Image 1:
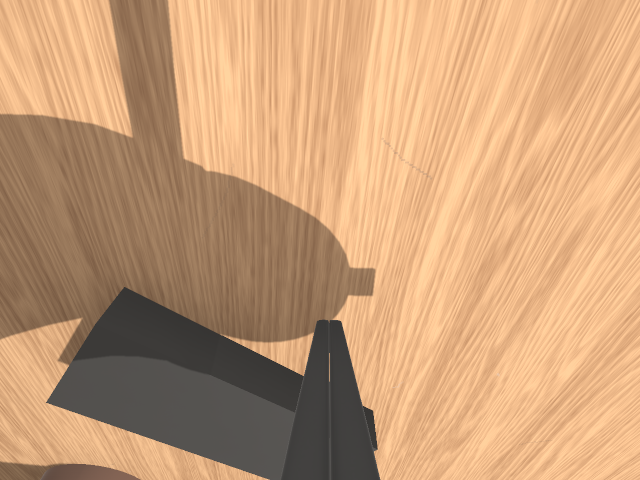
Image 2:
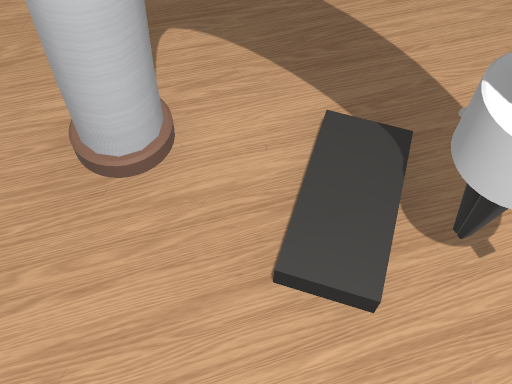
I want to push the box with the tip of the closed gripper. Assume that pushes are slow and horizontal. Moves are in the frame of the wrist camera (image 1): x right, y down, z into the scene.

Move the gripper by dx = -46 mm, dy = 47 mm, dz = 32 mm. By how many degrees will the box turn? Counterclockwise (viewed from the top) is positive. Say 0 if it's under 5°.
0
